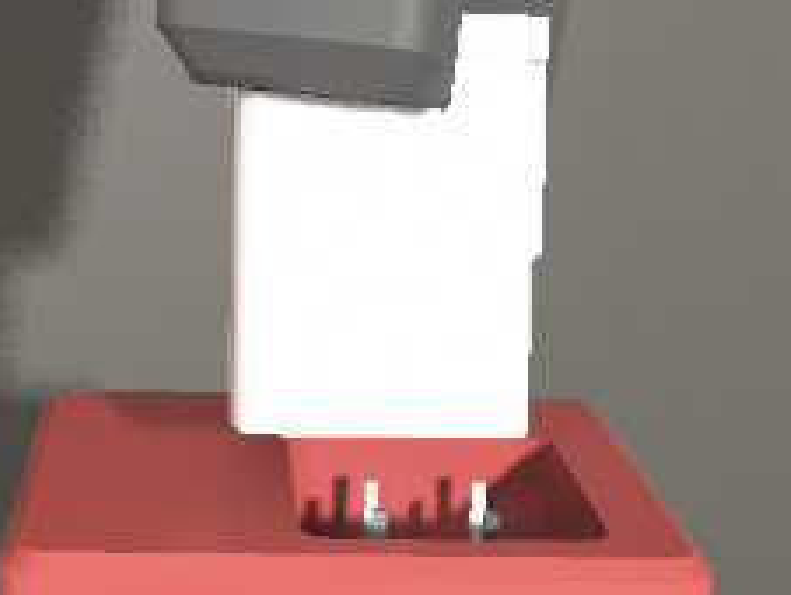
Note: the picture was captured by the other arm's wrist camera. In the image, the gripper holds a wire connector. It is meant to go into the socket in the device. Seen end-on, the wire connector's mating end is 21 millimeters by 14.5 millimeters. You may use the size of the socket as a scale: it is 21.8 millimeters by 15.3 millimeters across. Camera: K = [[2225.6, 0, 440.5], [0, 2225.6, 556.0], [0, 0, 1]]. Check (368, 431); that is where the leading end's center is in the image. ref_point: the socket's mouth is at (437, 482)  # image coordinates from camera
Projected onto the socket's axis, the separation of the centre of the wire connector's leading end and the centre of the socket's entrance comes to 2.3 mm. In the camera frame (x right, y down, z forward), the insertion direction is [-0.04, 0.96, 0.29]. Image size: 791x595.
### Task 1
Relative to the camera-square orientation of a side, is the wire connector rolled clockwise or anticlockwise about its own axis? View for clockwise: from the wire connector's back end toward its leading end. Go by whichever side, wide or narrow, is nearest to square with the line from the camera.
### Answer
anticlockwise
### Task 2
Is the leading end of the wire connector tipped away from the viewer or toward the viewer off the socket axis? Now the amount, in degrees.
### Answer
12° toward
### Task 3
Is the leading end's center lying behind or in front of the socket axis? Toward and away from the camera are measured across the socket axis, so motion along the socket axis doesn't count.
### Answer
behind
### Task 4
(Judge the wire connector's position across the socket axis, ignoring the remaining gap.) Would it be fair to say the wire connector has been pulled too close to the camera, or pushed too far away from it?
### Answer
pushed
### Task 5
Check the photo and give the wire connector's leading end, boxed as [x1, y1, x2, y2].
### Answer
[228, 425, 532, 438]
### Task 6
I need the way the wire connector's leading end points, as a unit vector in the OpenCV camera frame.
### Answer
[-0.02, 1.00, 0.08]
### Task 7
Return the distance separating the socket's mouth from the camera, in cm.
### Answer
11.8 cm
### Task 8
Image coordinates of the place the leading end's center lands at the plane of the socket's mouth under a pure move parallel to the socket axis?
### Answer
(366, 473)
